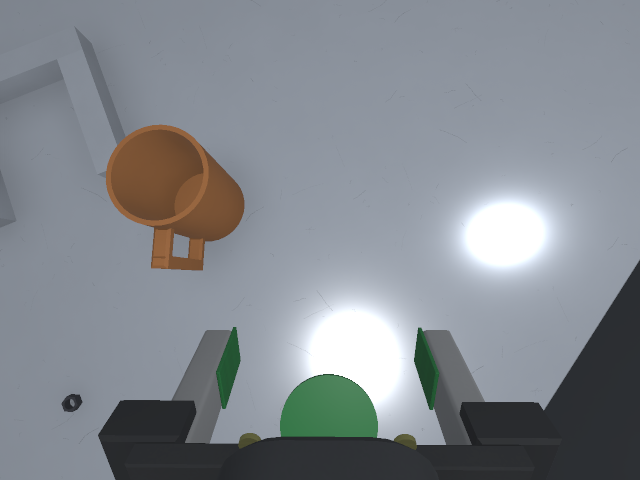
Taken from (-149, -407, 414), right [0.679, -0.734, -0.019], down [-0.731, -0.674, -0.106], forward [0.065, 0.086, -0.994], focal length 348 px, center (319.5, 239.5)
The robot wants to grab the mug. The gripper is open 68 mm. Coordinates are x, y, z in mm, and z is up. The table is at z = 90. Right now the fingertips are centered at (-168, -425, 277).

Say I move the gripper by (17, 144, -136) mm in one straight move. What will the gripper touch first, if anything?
The mug

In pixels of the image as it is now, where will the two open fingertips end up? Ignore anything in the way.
(168, 172) and (252, 171)

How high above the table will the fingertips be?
52 mm

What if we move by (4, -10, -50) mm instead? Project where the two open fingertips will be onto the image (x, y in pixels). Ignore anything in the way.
(282, 332) and (411, 333)
